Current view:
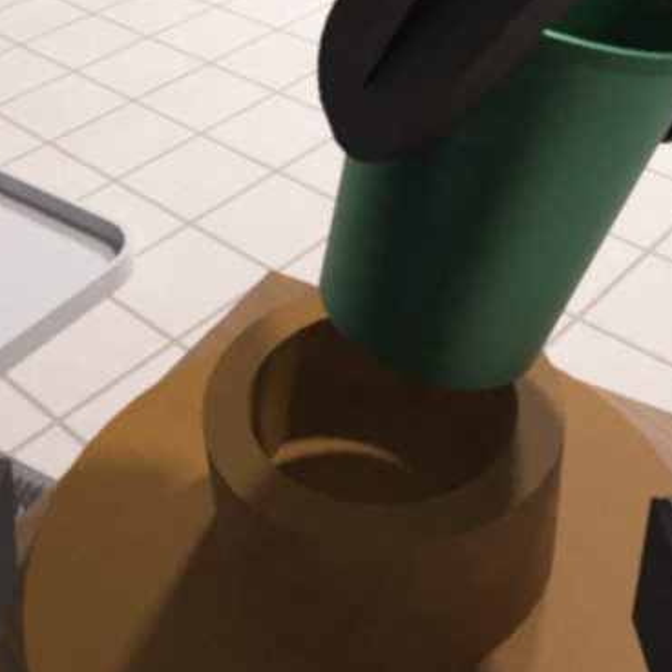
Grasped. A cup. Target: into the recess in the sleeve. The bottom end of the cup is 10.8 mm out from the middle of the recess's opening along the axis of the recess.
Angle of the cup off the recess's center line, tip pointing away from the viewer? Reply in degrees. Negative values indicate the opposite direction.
-3
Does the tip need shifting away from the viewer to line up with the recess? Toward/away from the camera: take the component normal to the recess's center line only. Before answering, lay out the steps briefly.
Tip at (429, 307), recess at (381, 396)
Gap along the axis ≈ 10.8 mm
Pushed straight in, it lands at (429, 370)
Its miss has a component of 26.2 px away from the viewer
Scale that way ≈ 5.45 px/mm
Offset = 26.2 / 5.45 = 4.8 mm
Final answer: no
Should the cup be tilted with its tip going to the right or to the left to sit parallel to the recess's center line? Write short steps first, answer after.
Tip at (429, 307)
30 mm back along its center line: (505, 105)
If it were straight, that would be at (429, 102)
The difference has a component of 76.8 px to the right
At about 8.85 px/mm, that's 76.8 / 8.85 = 8.7 mm
Its rear end leans asin(8.7 / 30) = 17° that way, so its tip points to the left
Final answer: right
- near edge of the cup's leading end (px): (435, 385)
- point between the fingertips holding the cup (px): (488, 113)
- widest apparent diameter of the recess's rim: 271 px
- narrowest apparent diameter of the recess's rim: 195 px
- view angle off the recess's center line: 45 degrees
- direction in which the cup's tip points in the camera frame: [-0.24, 0.85, 0.48]
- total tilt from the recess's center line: 17 degrees
